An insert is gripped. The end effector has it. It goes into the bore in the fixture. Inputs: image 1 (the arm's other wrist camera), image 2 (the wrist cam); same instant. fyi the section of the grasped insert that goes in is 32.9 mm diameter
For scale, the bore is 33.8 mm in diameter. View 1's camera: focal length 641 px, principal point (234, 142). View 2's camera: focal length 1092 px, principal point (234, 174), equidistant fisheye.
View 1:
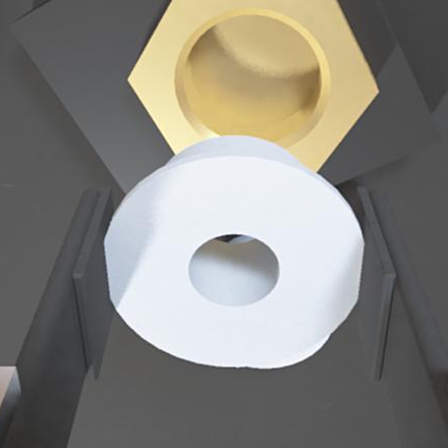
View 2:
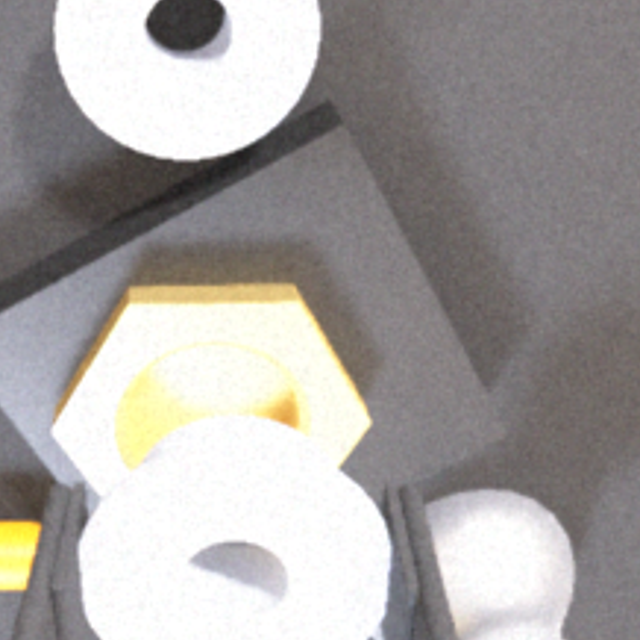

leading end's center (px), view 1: (234, 210)
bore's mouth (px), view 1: (251, 85)
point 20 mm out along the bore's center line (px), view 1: (245, 118)
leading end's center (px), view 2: (234, 507)
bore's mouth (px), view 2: (212, 428)
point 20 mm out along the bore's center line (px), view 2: (220, 490)
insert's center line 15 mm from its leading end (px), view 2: (234, 568)
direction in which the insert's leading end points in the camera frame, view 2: [0.00, -0.31, 0.95]
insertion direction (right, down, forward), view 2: [-0.09, -0.34, 0.94]
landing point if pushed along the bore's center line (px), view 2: (216, 378)
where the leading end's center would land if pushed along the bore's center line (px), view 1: (247, 126)
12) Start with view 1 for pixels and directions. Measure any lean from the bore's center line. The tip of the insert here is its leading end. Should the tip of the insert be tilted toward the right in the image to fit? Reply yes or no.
yes
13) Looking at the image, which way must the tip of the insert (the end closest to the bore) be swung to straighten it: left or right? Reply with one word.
right
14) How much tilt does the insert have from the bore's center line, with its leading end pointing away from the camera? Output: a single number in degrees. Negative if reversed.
-1.0
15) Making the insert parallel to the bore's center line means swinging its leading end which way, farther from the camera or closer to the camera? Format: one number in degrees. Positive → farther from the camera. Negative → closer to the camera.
1.0
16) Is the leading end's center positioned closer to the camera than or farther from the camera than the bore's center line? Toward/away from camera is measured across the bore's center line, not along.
farther
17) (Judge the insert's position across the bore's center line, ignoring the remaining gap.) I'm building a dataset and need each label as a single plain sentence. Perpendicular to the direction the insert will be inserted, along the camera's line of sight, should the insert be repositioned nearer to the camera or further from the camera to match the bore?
It should be repositioned nearer to the camera.
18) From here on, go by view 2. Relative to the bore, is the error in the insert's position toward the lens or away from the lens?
Toward the lens
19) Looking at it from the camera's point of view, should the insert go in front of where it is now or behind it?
behind
